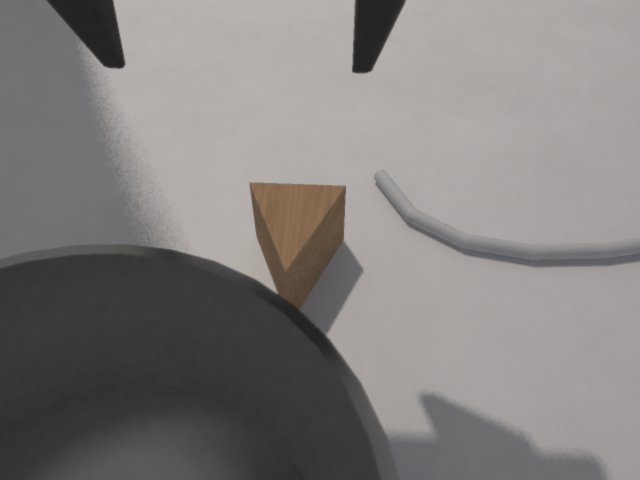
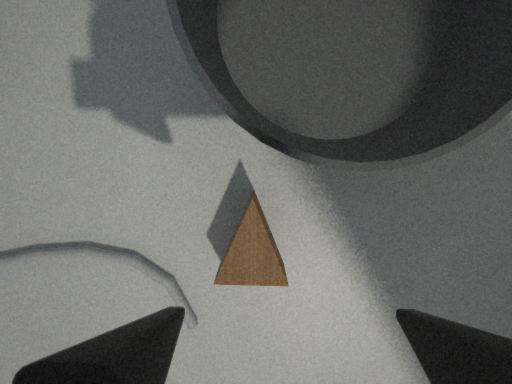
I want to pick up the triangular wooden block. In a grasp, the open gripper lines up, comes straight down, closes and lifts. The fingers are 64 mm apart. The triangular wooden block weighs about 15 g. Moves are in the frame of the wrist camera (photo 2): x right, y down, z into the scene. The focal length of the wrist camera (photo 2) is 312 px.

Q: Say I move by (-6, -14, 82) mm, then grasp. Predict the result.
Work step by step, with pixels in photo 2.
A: Open fingertips: (207, 231) and (320, 232)
Their height above the table: 7 mm
Way in: clear.
The fingers overlap it by 24 mm from their tips.
Width at the pads: 24 mm
Once gripped, the pads press on it about 25° from head-on.
Weight: about 15 g
Center of mass: (252, 246), 6 mm horizontally from the middle of where it's gripped
The pads can hold that.
Answer: It's held firmly, and lifts cleanly.
